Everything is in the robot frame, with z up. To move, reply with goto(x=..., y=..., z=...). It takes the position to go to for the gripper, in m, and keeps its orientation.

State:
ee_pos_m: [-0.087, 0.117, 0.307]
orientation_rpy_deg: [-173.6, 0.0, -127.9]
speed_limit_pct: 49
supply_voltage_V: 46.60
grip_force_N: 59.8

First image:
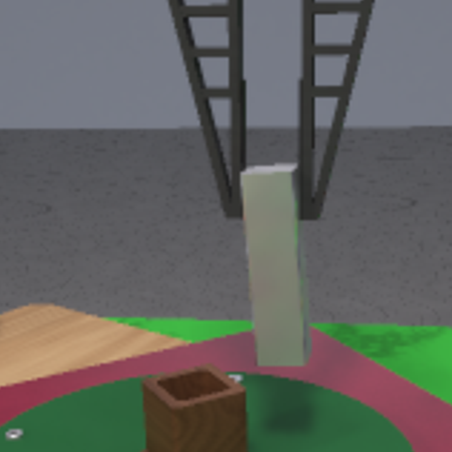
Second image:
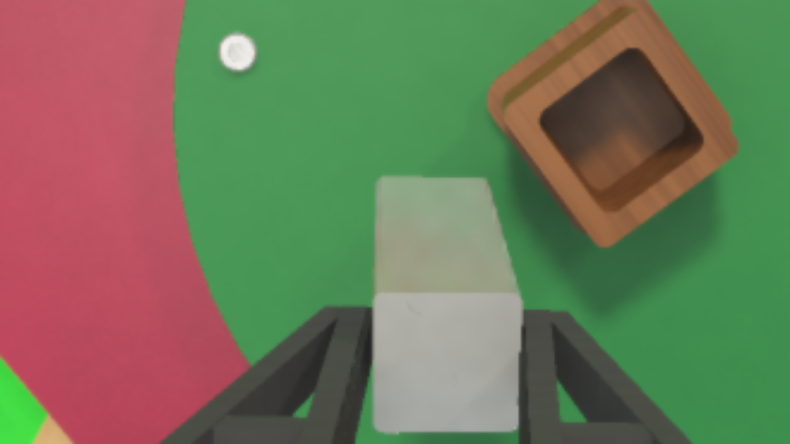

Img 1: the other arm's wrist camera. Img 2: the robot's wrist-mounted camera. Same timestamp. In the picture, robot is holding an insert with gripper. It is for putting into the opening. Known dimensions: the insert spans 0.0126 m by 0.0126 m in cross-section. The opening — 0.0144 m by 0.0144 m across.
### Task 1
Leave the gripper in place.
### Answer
goto(x=-0.087, y=0.117, z=0.307)

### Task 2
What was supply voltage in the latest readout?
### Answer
46.60 V
